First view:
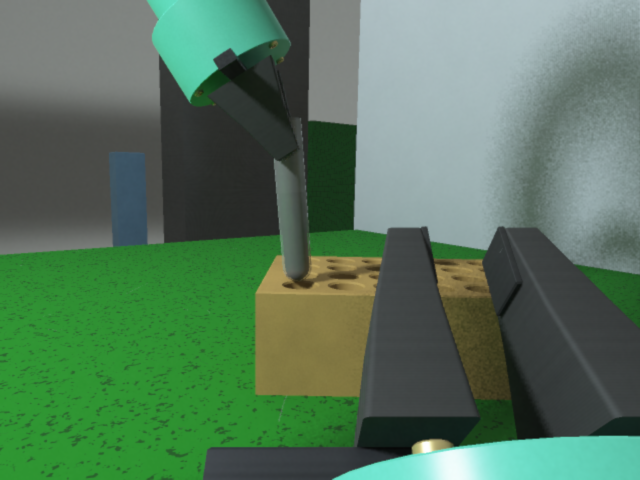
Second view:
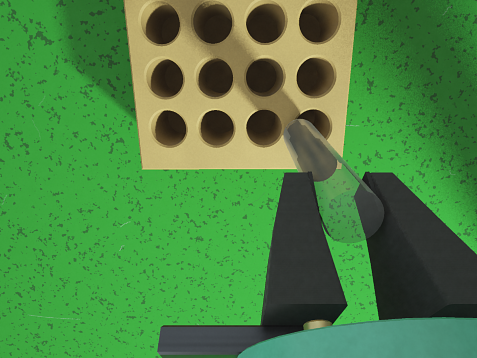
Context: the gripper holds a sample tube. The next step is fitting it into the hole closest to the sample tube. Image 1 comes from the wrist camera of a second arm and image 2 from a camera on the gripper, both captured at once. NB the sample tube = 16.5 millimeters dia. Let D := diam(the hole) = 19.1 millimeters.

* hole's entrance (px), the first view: [300, 284]
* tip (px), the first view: [298, 280]
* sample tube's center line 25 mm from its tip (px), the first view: [295, 238]
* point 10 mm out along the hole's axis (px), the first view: [301, 267]
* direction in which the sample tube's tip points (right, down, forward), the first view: [0.07, 0.98, 0.16]
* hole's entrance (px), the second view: [312, 127]
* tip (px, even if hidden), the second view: [297, 131]
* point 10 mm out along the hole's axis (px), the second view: [316, 131]
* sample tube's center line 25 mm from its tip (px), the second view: [306, 145]
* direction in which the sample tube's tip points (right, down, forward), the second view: [0.00, -0.40, 0.92]
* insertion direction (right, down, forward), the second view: [0.02, -0.32, 0.95]
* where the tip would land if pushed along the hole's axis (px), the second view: [296, 131]
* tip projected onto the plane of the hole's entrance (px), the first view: [298, 281]
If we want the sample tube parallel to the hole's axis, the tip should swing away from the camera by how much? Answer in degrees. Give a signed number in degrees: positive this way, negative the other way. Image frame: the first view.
-1.0
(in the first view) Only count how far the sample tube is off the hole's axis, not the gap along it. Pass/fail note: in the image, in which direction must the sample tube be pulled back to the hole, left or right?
Right
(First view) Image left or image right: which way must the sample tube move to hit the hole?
Image right
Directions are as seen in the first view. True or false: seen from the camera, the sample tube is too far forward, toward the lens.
False
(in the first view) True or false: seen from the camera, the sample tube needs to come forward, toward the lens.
True
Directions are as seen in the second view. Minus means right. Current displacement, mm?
8.0 mm
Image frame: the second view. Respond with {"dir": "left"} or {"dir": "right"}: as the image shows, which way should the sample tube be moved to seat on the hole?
{"dir": "right"}
